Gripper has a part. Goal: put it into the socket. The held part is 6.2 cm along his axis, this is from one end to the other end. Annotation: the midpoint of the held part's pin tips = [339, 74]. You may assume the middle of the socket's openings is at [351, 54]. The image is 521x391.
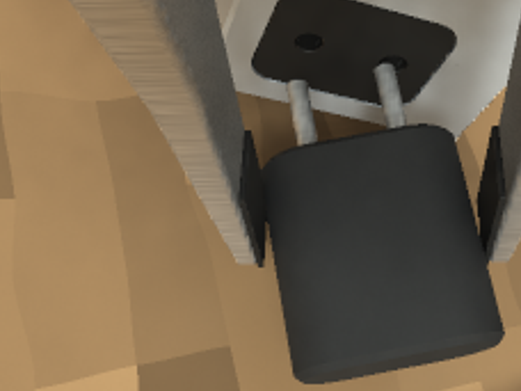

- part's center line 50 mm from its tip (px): [387, 300]
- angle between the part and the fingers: 101°
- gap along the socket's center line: 2.4 mm
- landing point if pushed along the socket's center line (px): [340, 65]
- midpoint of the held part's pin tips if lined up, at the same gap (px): [351, 63]

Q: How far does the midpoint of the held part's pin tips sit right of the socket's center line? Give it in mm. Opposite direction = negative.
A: -2.5

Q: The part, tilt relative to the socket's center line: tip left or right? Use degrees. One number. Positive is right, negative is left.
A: -12

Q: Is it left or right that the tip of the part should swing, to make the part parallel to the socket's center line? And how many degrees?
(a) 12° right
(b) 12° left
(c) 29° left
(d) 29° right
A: a

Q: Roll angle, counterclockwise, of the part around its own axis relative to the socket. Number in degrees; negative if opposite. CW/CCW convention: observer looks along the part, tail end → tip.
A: 23

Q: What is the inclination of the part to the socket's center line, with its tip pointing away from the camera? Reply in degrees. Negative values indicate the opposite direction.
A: -9

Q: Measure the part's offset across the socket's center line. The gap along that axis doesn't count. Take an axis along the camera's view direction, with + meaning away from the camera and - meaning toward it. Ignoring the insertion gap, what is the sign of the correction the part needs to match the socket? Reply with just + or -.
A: -
